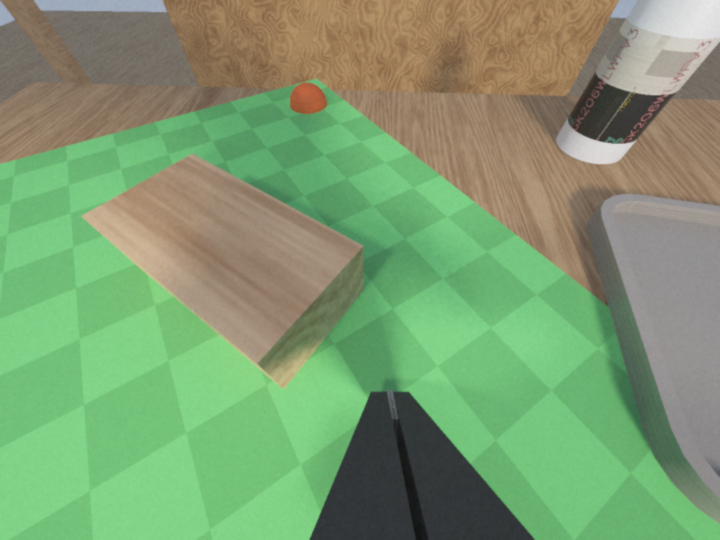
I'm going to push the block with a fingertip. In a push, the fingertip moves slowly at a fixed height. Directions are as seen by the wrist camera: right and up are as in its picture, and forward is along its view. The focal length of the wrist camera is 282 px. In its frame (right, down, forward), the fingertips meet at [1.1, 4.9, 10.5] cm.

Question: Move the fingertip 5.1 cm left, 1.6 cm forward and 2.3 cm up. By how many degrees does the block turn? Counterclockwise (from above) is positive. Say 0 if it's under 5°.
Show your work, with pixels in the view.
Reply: The push goes from [389, 402] to [267, 331].
In the view, it goes mostly left.
The center of mass is at [231, 256]. Projected to the push's height, it's at [239, 267].
The push's line passes below the center of mass.
Pushing left, below the center of mass, turns it clockwise.
Answer: -9

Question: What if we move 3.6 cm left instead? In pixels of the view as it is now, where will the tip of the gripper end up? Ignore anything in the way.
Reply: [292, 402]

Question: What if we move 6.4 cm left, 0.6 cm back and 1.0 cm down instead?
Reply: [206, 439]
